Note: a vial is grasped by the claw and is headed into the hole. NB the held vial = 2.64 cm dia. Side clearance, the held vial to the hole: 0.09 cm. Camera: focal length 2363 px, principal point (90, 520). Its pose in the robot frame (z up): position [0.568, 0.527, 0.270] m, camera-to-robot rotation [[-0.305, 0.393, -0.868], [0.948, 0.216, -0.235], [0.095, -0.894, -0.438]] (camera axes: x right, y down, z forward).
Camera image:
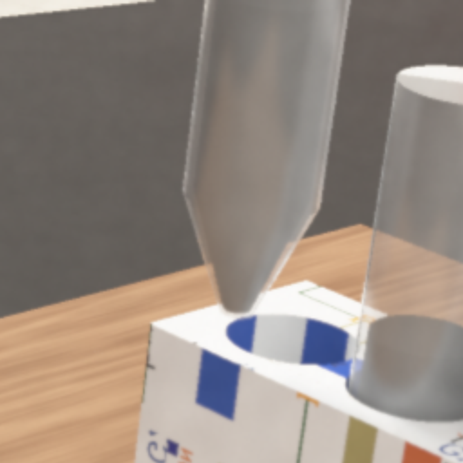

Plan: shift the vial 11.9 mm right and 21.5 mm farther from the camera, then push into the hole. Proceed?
Yes. It's already straight, so go ahead.
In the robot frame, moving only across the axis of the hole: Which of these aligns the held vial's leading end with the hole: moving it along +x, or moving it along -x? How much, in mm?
-x, 23.4 mm
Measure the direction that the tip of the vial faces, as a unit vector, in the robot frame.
[-0.01, 0.00, -1.00]
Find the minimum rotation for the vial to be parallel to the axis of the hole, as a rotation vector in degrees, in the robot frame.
[0, -1, 0]
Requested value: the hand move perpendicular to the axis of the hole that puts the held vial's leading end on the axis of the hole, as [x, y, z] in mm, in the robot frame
[-23.4, 7.5, 0.0]
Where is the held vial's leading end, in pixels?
(236, 312)
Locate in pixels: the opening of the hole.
(292, 338)
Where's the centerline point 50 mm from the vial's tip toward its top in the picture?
(269, 63)
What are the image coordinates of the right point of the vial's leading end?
(252, 314)
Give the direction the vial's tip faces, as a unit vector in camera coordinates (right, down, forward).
[-0.10, 0.89, 0.45]
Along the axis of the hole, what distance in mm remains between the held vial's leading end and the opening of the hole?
12.2 mm
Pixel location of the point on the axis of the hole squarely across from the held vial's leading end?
(300, 283)
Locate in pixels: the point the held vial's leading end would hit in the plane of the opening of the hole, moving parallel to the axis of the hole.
(228, 369)
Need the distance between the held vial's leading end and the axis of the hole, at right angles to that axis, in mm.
24.6 mm
